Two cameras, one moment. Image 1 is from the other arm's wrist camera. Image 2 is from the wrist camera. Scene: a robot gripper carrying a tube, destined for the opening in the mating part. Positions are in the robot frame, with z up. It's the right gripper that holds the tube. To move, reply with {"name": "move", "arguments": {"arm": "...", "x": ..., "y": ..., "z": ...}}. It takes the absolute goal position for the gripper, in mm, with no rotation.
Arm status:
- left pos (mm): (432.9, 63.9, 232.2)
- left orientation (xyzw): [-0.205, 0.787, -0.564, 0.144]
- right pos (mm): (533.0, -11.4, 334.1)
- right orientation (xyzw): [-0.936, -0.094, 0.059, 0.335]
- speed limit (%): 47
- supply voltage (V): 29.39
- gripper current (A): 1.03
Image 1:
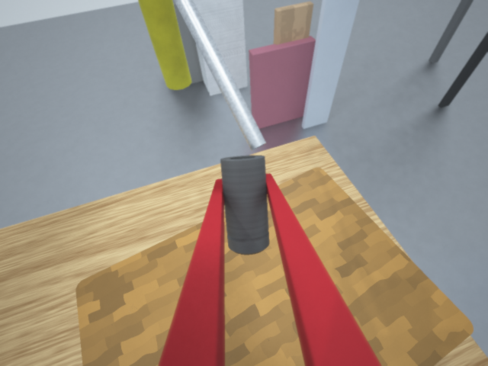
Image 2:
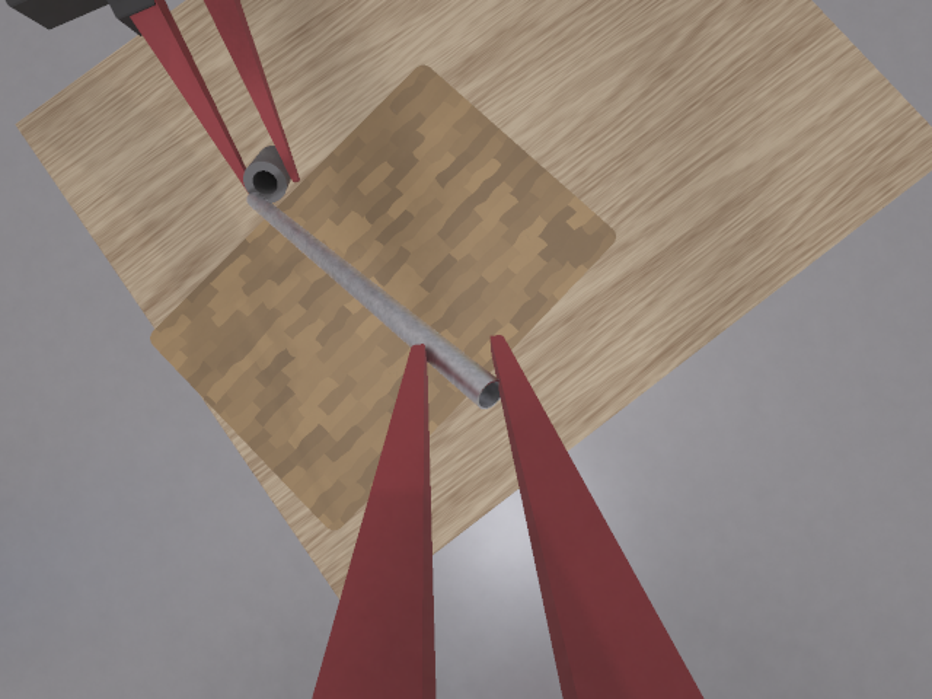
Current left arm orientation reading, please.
[-0.205, 0.787, -0.564, 0.144]
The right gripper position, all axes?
(533.0, -11.4, 334.1)
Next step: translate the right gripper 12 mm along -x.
{"name": "move", "arguments": {"arm": "right", "x": 521.0, "y": -11.4, "z": 334.1}}
